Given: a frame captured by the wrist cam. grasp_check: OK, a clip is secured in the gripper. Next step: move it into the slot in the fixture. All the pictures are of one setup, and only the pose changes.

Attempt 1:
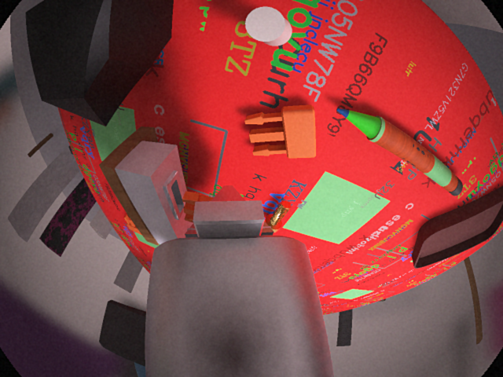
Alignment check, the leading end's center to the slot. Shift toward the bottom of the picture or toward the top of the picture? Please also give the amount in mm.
Up, 4.6 mm
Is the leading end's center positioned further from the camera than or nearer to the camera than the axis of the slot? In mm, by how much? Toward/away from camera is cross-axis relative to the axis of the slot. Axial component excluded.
Nearer, 3.4 mm
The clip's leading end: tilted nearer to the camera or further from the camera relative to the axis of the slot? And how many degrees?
Nearer, 11°
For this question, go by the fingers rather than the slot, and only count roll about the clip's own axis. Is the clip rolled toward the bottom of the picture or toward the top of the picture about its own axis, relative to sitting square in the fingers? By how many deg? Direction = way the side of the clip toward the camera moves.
0°
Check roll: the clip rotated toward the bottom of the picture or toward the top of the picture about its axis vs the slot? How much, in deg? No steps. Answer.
0°

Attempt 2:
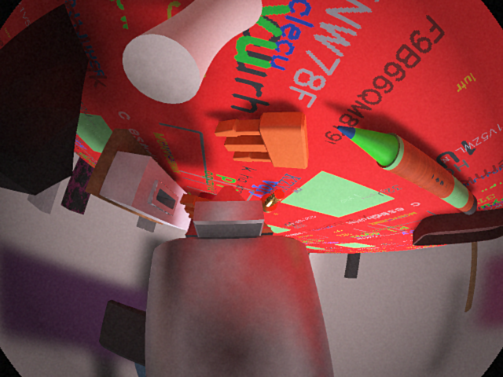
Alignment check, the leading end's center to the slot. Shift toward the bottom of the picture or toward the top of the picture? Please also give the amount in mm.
Up, 0.9 mm
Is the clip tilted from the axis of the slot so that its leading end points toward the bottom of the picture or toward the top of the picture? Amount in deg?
0°
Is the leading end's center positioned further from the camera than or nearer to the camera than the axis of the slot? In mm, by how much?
Further, 2.8 mm
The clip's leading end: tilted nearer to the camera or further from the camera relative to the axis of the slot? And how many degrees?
0°
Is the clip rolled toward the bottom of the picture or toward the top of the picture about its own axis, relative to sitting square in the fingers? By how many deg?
Down, 11°
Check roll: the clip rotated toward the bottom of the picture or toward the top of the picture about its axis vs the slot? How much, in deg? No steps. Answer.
Up, 14°

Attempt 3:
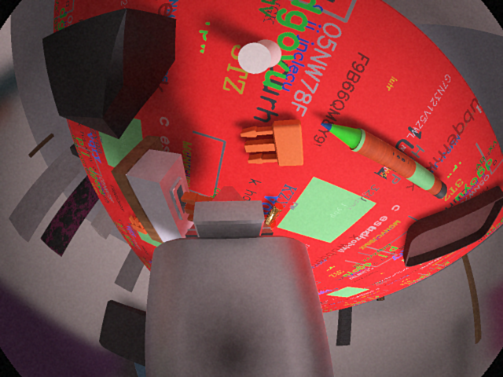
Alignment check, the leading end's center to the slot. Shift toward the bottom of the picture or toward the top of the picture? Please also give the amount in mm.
Up, 3.9 mm
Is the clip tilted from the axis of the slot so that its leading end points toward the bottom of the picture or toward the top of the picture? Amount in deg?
0°
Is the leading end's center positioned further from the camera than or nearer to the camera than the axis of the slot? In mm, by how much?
Nearer, 13.9 mm
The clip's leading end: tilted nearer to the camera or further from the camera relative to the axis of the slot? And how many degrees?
0°
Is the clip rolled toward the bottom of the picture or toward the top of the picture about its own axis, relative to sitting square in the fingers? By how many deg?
0°
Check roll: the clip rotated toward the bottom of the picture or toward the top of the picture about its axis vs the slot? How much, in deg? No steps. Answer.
0°
